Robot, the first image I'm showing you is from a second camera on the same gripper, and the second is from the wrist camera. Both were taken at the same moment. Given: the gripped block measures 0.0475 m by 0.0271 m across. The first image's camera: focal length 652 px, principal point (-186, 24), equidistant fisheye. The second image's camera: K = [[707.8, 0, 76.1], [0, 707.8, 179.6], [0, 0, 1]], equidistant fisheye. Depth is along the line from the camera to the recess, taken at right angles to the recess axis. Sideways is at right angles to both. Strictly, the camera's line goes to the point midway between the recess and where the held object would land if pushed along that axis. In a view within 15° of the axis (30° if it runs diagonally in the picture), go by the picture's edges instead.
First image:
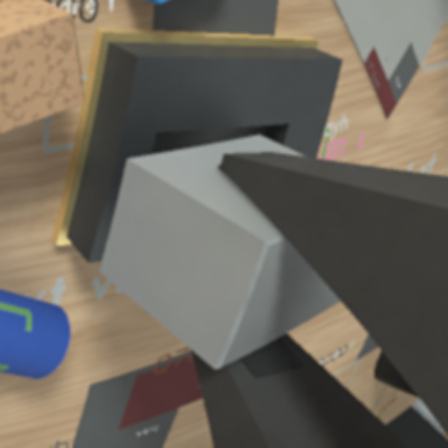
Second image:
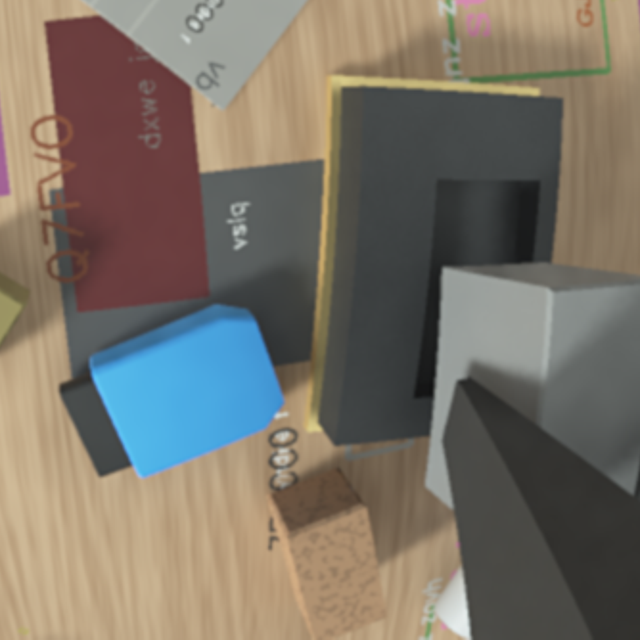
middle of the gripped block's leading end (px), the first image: (185, 199)
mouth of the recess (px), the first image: (215, 179)
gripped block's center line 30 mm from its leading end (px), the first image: (279, 257)
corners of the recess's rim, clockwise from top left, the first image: (156, 132), (289, 123), (260, 217), (127, 238)
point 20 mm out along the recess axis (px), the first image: (264, 215)
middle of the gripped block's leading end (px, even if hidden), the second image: (488, 374)
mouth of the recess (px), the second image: (481, 290)
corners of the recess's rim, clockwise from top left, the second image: (436, 179), (540, 180), (514, 386), (413, 398)
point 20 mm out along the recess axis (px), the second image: (531, 315)
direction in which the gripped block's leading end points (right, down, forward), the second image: [0.03, 0.03, 1.00]
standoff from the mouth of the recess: 0.79 cm
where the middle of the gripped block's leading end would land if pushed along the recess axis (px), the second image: (470, 362)
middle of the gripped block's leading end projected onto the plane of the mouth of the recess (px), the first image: (166, 184)
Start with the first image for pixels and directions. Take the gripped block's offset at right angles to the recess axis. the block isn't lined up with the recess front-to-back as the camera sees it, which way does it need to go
back, away from the camera
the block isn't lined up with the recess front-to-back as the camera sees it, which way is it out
forward, toward the camera
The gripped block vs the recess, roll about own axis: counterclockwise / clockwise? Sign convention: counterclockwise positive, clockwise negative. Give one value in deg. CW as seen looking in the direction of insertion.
0
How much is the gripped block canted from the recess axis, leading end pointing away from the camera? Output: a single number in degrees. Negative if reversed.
-6
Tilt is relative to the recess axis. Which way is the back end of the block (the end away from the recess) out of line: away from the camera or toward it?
Away from the camera
